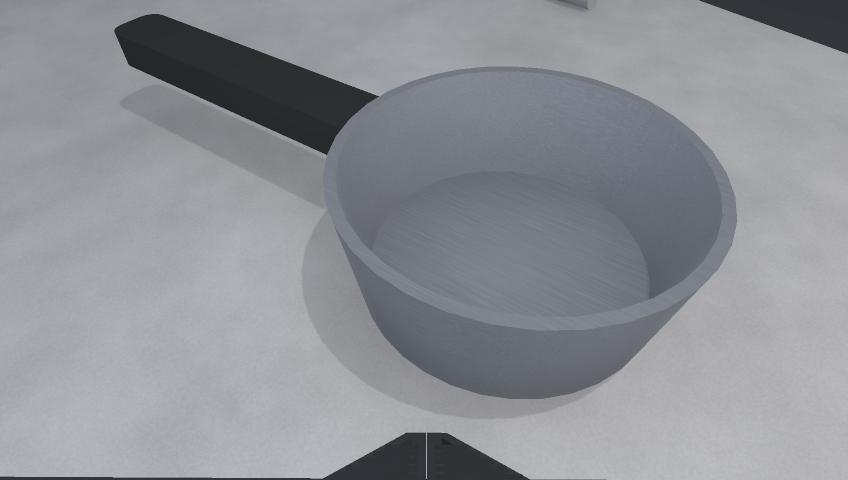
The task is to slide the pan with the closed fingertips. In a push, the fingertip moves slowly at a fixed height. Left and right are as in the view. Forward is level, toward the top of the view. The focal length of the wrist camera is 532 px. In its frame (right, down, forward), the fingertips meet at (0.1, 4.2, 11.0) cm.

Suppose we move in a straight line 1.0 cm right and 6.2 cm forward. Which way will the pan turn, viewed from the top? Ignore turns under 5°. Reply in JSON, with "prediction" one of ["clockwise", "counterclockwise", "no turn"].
{"prediction": "no turn"}

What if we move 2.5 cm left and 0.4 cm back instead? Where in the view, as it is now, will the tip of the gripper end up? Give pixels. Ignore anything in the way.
(301, 461)
